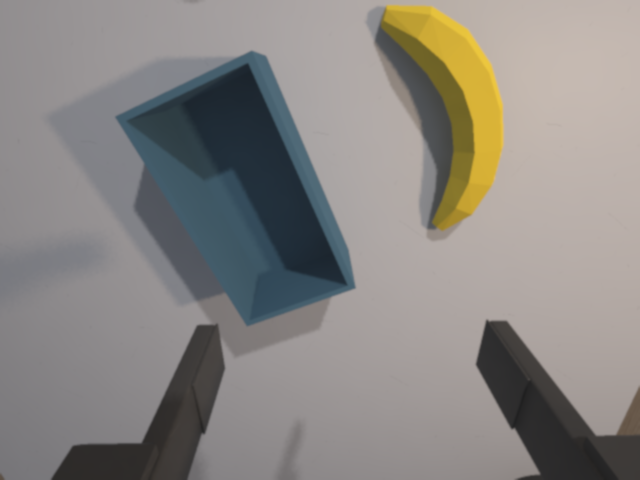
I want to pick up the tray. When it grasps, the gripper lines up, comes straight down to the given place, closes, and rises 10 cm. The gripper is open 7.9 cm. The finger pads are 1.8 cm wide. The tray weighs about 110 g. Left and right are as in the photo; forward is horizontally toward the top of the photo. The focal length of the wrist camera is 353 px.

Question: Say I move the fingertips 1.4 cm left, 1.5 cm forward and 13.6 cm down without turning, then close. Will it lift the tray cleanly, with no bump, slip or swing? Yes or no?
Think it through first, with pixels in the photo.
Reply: Open fingertips: (247, 179) and (372, 177)
Their height above the table: 2.9 cm
Way in: clear.
The fingers overlap it by 2.7 cm from their tips.
Width at the pads: 1.1 cm
Once gripped, the pads press on it head-on.
Weight: about 110 g
Center of mass: (257, 194), 3.8 cm horizontally from the middle of where it's gripped
The pads can hold that.
Answer: Yes
